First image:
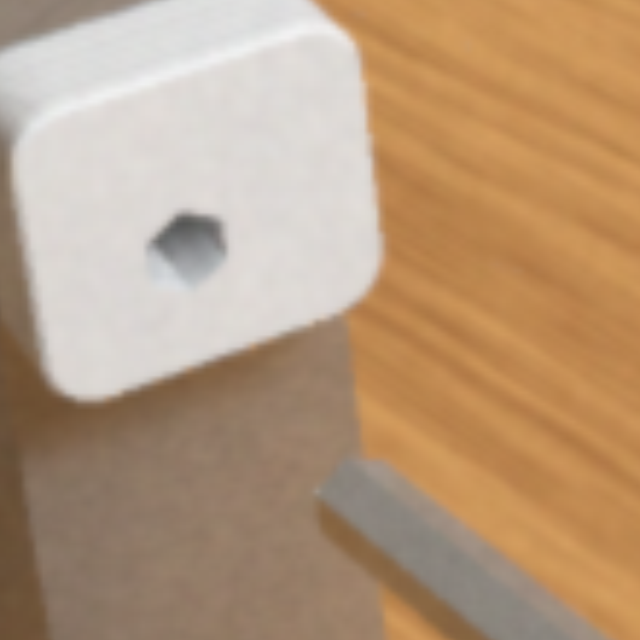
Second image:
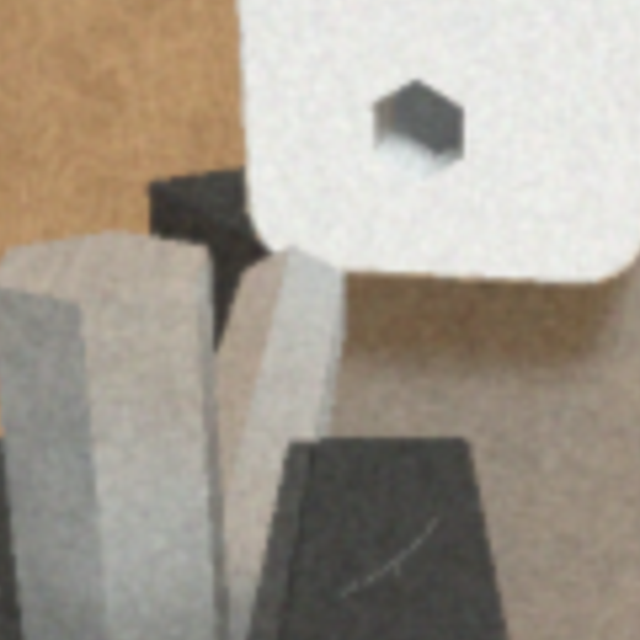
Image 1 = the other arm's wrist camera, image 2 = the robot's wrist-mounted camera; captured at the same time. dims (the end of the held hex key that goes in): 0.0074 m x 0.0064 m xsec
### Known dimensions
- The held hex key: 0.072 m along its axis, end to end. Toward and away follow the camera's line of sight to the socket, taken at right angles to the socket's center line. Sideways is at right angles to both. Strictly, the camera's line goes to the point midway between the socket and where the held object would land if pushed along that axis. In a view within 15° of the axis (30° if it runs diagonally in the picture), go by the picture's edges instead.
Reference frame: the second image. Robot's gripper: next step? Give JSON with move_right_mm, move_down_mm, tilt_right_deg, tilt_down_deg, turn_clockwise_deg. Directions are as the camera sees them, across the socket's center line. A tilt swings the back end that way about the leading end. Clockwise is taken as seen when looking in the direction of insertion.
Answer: {"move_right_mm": 1.4, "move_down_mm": -2.4, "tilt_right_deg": -9, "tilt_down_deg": 0, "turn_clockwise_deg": 0}
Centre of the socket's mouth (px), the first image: [186, 252]
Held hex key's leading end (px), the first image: [348, 493]
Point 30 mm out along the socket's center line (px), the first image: [337, 433]
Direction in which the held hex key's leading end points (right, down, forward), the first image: [-0.57, -0.30, 0.76]
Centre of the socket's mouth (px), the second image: [417, 131]
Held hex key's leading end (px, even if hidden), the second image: [295, 297]
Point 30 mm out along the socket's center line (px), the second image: [330, 242]
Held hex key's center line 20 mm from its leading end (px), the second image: [268, 410]
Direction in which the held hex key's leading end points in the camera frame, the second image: [0.00, -0.44, 0.90]
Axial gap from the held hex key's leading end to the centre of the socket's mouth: 34.3 mm
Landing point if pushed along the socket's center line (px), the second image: [400, 161]
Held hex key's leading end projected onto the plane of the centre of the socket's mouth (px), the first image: [175, 281]
